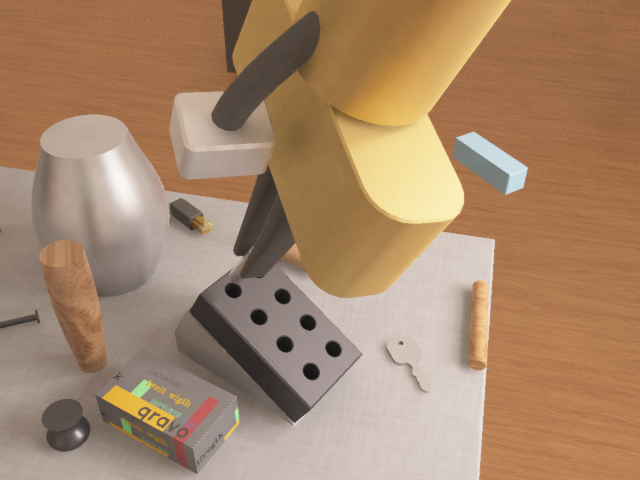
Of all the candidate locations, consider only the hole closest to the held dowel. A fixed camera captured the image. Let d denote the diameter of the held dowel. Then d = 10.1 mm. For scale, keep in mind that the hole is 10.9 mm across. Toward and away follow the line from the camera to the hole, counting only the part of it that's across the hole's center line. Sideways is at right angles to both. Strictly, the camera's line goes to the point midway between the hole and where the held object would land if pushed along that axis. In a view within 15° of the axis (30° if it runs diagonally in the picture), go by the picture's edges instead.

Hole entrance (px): x=233, y=289
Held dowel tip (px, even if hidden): x=236, y=277
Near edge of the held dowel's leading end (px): x=233, y=282
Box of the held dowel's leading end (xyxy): [230, 271, 242, 283]
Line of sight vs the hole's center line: 32°
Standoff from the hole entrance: 18.4 mm
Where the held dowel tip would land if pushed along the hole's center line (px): x=227, y=290
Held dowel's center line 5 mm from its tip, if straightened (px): x=238, y=273
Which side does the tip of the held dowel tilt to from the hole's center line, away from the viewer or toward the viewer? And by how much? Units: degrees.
Hard to tell from this view: somewhere between 8° toward and 20° away. A closer look or another angle would help.
